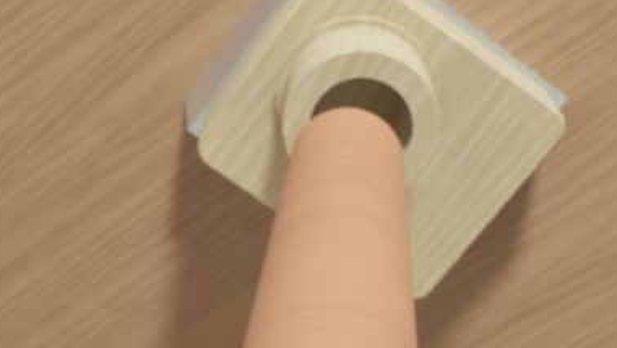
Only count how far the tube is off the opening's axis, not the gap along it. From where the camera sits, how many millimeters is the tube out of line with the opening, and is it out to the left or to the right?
4.0 mm, to the left
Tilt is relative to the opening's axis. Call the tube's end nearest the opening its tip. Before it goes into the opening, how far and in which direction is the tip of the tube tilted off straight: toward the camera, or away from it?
3° away from the camera
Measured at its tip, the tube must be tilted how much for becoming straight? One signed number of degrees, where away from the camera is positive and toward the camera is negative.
-3°
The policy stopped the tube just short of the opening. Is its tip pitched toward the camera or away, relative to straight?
Its tip is pitched away from the camera.
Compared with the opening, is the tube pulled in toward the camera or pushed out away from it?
Pulled in
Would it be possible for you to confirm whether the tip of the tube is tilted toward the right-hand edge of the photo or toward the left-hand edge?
It is tilted toward the right-hand edge.
